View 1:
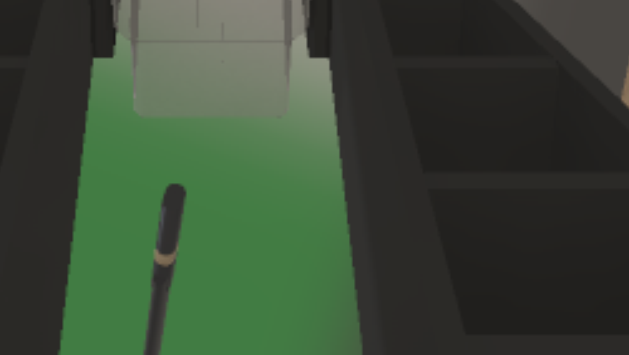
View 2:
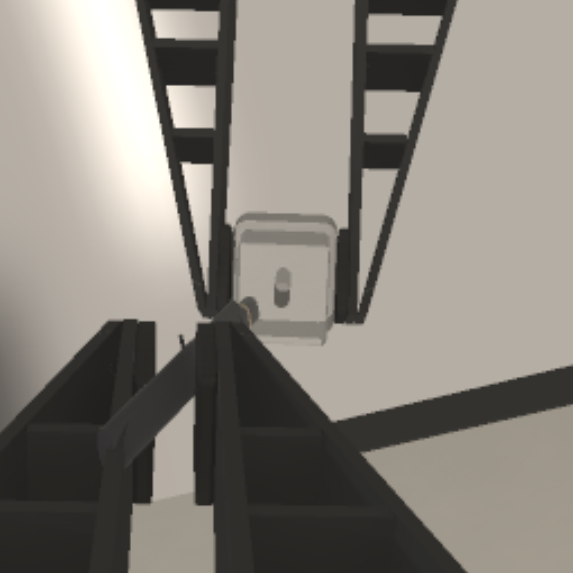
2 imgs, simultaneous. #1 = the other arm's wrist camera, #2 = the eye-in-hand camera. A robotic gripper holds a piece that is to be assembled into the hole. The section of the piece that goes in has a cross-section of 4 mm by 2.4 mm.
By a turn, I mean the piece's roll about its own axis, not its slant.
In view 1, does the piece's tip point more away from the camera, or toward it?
toward
